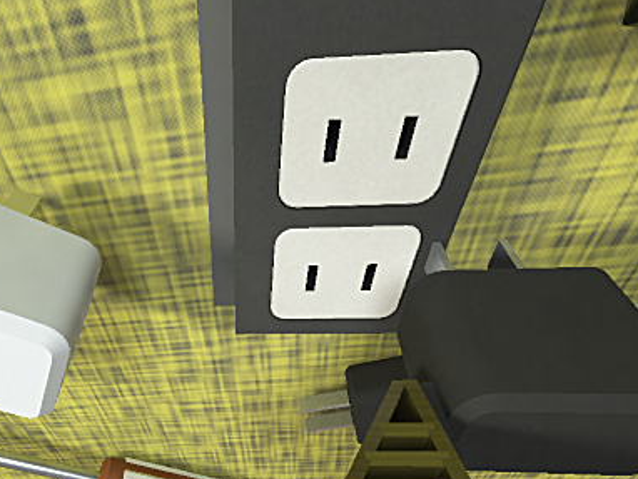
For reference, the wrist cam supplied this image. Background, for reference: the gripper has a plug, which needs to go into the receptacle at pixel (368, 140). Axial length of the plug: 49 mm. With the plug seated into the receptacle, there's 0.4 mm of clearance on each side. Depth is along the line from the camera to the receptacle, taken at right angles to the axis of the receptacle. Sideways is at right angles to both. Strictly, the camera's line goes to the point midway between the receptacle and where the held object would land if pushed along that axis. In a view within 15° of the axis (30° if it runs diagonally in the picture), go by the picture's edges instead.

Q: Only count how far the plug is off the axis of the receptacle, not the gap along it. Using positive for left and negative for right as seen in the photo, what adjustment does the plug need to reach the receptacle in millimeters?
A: +5.2 mm
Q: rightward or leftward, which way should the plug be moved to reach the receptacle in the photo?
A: leftward
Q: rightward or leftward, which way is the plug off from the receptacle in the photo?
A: rightward
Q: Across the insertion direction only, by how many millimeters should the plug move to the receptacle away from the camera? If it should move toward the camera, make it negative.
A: -33.1 mm
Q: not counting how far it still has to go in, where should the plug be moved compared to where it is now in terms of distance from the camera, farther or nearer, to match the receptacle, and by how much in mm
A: nearer, 33.1 mm
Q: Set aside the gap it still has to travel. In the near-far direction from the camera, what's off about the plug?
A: It's too far from the camera.
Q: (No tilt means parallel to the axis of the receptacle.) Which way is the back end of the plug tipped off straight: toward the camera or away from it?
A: The back end is tipped toward the camera.
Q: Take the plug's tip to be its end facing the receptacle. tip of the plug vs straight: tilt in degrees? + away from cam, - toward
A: +2°
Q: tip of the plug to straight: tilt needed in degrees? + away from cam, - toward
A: -2°
